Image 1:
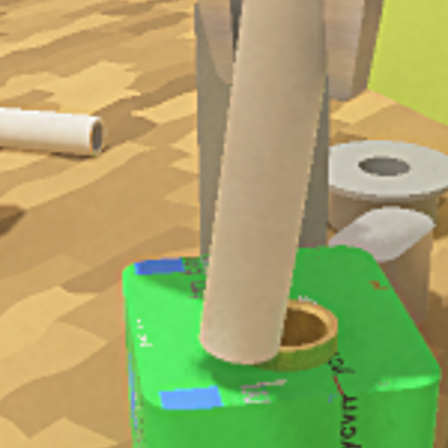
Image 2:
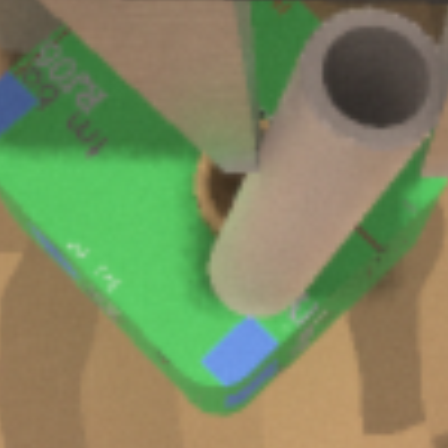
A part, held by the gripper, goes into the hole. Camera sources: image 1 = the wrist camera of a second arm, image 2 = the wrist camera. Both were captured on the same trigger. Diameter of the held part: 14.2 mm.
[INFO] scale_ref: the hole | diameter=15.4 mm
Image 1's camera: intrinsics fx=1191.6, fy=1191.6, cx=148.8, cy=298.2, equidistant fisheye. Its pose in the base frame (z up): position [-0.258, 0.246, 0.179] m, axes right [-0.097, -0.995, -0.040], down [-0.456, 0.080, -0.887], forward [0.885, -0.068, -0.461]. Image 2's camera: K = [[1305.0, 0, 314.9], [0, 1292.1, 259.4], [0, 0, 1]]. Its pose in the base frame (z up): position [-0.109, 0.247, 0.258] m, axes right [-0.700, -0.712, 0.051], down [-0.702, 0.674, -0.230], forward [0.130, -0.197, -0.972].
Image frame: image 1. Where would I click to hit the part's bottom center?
(239, 340)

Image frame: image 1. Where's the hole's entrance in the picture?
(285, 323)

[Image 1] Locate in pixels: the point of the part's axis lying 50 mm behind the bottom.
(280, 70)

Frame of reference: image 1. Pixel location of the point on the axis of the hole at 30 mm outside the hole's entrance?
(286, 170)

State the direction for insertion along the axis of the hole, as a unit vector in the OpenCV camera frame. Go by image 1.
[0.04, 0.89, 0.46]

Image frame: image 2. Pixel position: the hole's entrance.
(261, 182)

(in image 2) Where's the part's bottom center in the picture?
(258, 269)

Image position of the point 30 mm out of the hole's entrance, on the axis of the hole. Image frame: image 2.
(263, 114)

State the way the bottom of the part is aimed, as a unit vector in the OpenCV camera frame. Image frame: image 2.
[-0.19, 0.26, 0.95]

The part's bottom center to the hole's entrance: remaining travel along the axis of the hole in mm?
2.8 mm

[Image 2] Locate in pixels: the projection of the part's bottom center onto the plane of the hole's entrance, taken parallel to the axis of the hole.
(257, 274)

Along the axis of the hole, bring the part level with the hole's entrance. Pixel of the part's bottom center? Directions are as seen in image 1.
(239, 354)

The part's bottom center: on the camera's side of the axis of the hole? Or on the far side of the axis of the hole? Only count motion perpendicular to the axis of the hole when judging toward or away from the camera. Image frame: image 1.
Camera's side

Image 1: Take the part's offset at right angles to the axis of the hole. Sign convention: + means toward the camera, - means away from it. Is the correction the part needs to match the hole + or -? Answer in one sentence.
The correction is -.

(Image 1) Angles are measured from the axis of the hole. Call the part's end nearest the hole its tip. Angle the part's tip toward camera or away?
toward

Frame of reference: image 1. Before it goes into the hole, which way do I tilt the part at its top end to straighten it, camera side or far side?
Far side

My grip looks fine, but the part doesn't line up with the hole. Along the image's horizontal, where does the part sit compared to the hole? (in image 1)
To the left of it.

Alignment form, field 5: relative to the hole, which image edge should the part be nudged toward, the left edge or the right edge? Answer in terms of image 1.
Right edge

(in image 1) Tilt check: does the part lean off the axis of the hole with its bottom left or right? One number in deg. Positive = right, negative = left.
-7.8
